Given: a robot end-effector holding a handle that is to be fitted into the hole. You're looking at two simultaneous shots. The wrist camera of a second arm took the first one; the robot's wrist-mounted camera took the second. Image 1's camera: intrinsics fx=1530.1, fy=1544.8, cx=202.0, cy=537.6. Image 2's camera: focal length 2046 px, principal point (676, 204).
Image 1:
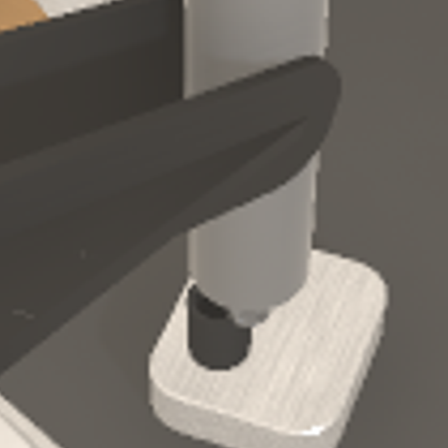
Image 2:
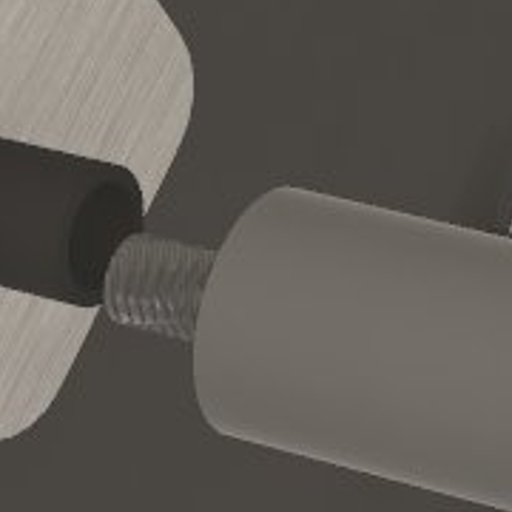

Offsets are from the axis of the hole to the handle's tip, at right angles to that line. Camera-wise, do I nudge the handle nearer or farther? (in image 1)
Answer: farther
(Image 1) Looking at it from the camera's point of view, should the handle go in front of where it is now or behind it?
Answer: behind
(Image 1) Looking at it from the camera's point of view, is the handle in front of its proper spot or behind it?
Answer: front
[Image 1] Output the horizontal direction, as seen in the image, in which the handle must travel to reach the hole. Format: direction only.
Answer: left
